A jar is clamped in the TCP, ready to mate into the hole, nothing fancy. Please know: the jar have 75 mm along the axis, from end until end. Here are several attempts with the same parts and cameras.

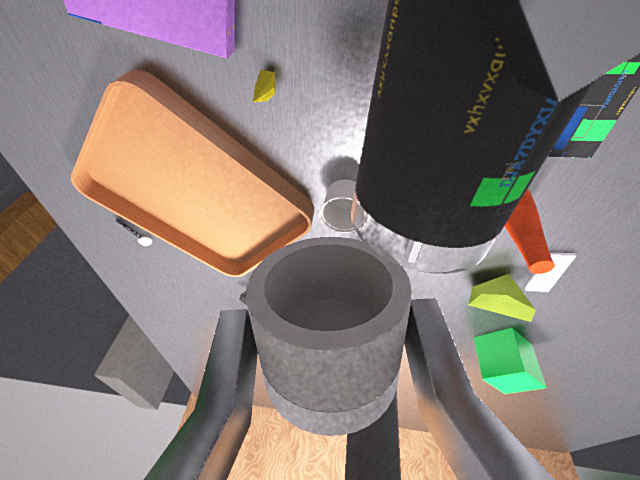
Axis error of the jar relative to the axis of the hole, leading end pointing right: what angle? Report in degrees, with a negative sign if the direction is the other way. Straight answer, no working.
-8
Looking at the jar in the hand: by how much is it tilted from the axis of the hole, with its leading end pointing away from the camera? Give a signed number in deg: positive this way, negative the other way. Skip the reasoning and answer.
+9
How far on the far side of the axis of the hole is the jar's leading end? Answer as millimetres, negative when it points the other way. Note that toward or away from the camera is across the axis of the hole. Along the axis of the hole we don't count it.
-6.7
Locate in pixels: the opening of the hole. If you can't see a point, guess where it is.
(327, 280)

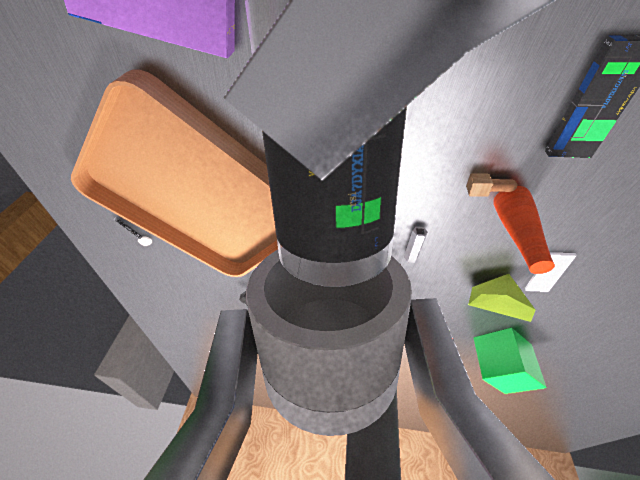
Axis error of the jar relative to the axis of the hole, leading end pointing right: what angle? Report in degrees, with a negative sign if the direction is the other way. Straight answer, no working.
0
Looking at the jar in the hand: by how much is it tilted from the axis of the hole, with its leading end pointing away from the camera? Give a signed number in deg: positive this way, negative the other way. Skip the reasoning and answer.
0
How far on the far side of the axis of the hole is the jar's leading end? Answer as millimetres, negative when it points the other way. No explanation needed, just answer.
-0.3
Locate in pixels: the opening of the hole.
(327, 280)

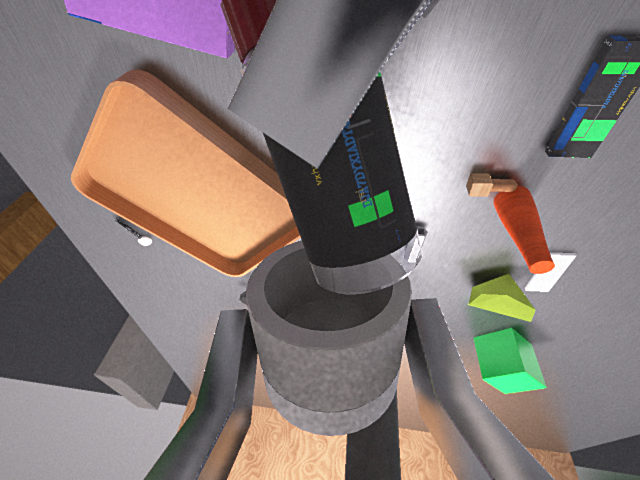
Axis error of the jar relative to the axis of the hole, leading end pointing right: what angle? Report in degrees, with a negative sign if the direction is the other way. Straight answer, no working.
+17
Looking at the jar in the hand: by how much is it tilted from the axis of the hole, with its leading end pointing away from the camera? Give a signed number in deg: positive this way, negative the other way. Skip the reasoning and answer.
-12
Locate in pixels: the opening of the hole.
(327, 280)

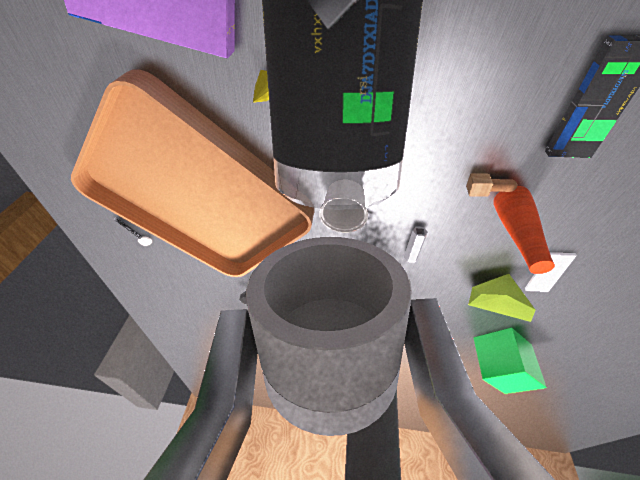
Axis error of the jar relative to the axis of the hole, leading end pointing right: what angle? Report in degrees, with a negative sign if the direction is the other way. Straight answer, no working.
-2
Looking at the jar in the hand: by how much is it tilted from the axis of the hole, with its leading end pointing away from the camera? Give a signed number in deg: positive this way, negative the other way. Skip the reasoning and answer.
-5
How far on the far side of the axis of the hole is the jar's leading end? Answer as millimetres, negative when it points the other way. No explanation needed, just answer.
+2.2
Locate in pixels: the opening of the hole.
(327, 280)

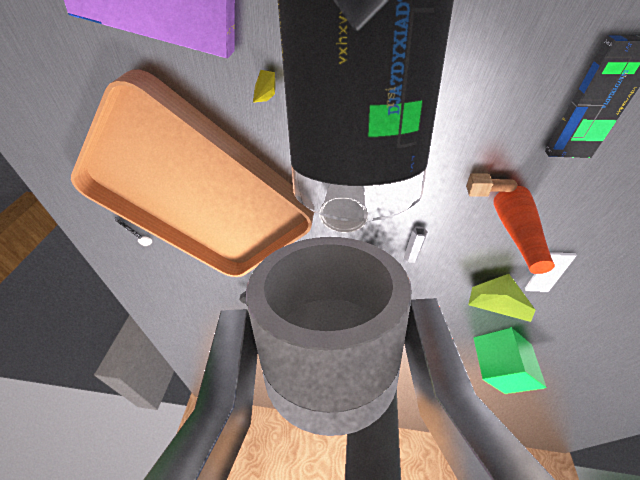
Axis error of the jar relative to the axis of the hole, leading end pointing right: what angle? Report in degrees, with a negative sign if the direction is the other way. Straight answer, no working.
0
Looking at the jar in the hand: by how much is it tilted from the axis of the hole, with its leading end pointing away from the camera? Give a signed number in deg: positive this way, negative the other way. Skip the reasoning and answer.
0
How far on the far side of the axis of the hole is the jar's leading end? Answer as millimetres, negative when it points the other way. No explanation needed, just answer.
-0.7
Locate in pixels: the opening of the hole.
(327, 280)

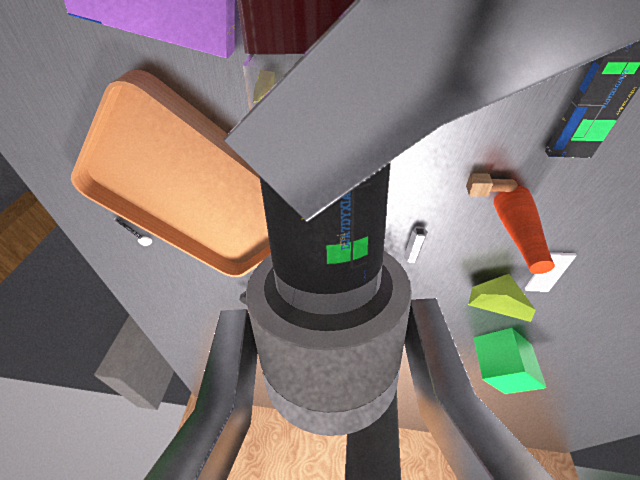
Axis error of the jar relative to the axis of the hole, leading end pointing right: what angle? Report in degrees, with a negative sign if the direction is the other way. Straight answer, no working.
0
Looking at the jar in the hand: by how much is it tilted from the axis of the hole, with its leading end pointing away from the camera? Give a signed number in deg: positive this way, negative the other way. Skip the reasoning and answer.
0
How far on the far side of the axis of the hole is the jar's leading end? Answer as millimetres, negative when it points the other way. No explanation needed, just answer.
0.0
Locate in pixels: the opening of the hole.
(327, 280)

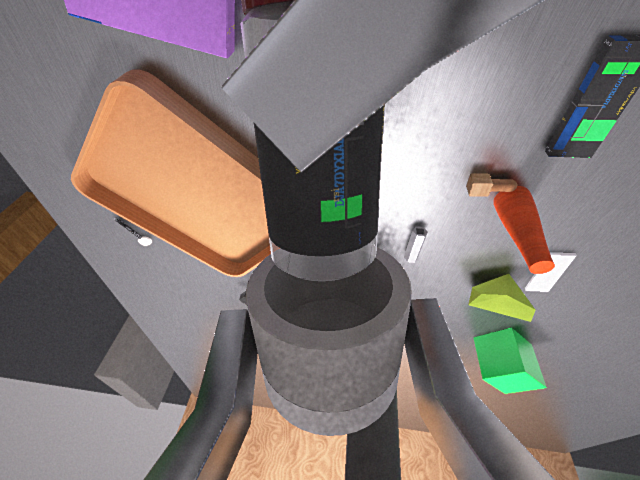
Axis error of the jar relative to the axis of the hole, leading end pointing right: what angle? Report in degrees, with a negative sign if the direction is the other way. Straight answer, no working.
0
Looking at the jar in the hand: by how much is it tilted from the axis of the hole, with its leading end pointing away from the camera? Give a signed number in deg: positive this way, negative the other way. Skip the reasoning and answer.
-4
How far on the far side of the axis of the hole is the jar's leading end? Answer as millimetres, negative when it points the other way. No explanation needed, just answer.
+4.4
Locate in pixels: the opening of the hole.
(327, 280)

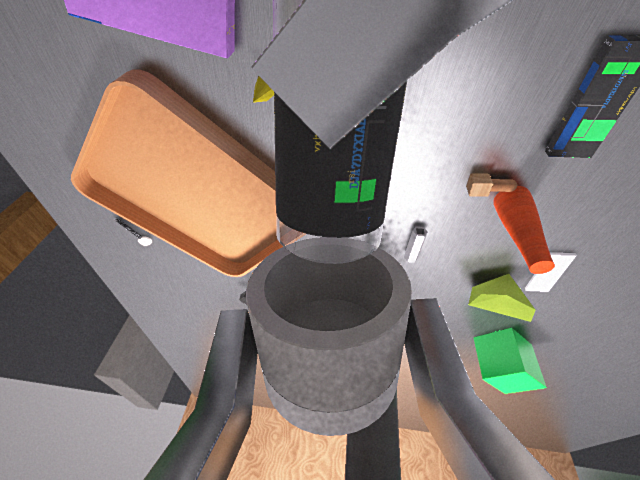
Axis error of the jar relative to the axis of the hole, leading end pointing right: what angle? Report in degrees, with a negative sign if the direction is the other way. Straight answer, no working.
-5
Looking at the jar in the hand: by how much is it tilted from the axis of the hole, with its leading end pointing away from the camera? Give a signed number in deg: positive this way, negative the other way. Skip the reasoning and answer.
-4
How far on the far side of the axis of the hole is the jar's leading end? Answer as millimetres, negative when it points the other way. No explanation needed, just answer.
+7.8
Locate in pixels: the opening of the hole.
(327, 280)
